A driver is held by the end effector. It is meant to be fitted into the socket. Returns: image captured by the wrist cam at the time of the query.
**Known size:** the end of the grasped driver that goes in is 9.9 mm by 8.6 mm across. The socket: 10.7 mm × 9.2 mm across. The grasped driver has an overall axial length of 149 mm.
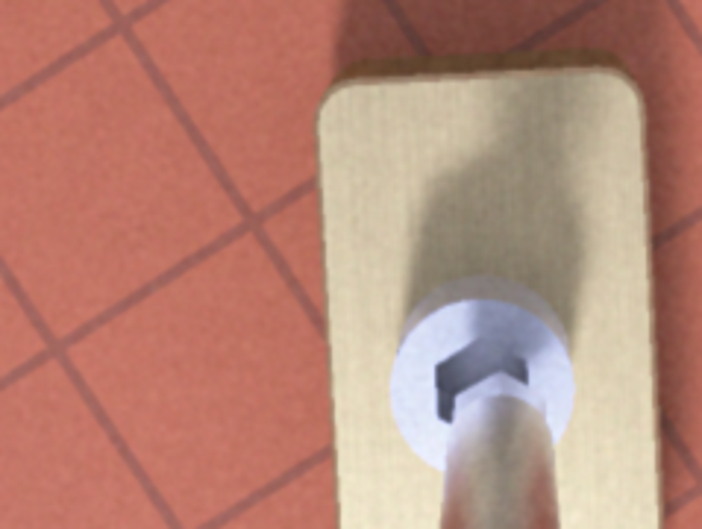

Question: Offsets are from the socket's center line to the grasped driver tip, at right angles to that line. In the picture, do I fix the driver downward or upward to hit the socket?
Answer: Fix it upward in the picture.

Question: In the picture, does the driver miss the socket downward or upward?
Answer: It misses downward in the picture.

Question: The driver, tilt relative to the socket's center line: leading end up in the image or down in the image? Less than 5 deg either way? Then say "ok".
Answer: ok

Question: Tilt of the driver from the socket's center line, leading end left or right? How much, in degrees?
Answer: 0 deg

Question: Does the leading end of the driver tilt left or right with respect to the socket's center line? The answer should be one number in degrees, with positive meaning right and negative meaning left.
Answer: 0
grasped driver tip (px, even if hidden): (500, 420)
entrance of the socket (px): (482, 389)
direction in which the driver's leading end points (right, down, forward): [0.00, -0.08, 1.00]
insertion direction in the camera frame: [0.00, -0.08, 1.00]

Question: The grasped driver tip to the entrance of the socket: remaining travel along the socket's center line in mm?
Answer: Can't tell exactly when looking along the axis: about 0 to 19 mm. A side view would settle it.
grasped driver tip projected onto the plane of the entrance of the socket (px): (500, 401)
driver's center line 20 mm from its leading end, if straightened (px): (500, 477)
